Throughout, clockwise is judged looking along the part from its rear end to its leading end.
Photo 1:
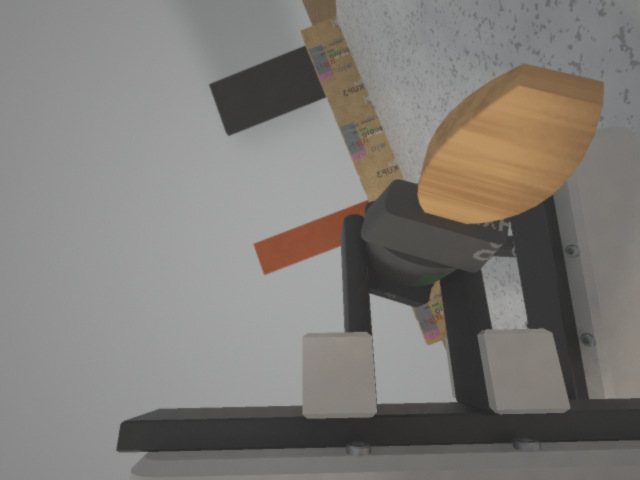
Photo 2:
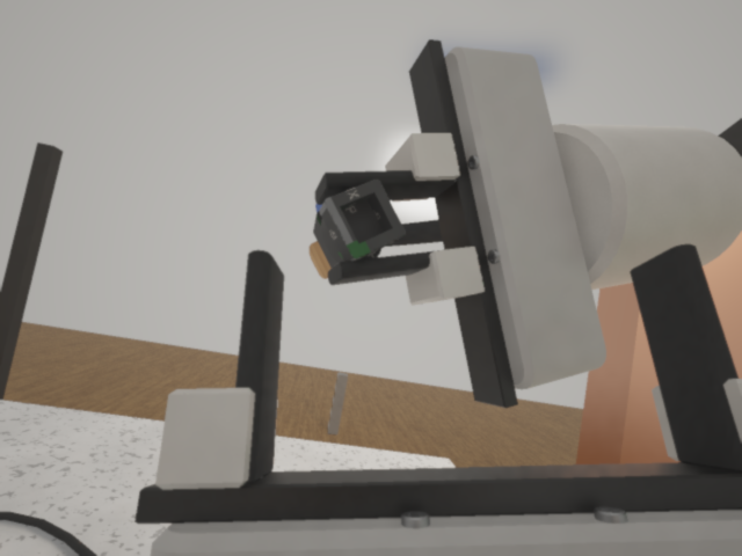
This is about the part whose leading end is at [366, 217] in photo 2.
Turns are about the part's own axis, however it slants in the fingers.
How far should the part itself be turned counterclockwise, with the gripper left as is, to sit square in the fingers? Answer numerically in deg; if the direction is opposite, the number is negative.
+18

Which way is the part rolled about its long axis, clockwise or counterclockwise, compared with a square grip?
clockwise
